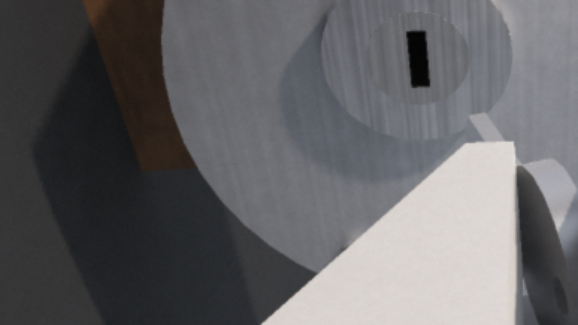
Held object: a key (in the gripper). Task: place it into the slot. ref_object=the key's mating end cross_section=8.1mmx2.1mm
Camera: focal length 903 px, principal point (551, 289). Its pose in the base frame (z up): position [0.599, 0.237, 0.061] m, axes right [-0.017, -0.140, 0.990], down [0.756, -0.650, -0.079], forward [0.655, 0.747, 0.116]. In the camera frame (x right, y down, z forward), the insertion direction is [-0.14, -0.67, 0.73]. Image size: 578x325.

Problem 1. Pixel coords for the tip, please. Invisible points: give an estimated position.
(474, 134)
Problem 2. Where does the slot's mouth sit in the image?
(418, 59)
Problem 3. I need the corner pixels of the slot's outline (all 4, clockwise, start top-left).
(405, 30), (425, 30), (430, 86), (411, 87)
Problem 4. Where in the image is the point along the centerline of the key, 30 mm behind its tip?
(551, 255)
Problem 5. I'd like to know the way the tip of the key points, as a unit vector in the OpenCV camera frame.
[-0.32, -0.53, 0.78]
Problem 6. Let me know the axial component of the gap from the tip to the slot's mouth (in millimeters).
18 mm
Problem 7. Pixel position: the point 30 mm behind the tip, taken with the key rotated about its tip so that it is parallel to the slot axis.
(496, 296)
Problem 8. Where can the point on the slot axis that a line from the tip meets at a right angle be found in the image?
(423, 129)
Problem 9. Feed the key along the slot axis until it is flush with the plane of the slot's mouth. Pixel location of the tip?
(464, 65)
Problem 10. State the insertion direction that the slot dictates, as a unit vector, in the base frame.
[-0.03, 1.00, 0.00]
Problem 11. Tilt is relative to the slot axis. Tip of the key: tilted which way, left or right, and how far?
11.1° to the left
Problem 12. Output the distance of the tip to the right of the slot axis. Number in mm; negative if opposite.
6
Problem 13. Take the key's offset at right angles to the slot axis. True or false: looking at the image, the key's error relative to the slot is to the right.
True
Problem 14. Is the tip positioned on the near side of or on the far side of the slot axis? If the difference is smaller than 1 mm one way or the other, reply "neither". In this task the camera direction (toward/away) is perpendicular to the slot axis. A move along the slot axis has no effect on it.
far side
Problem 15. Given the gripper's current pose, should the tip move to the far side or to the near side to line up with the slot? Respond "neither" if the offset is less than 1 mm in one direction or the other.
near side
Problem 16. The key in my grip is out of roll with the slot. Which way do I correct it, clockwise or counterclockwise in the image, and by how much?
Clockwise, by 3.3°.
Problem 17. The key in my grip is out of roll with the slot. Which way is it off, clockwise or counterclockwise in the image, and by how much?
Counterclockwise, by 3.3°.
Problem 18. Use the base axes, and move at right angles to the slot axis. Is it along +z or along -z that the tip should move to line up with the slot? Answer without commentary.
-z
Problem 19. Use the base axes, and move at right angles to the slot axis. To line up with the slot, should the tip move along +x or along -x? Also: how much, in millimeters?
-x, 1 mm
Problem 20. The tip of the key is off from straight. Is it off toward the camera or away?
away
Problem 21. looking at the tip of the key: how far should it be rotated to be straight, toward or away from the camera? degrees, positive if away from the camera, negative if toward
-8.1°
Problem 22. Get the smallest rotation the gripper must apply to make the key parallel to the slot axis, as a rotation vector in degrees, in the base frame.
[11, 0, 8]
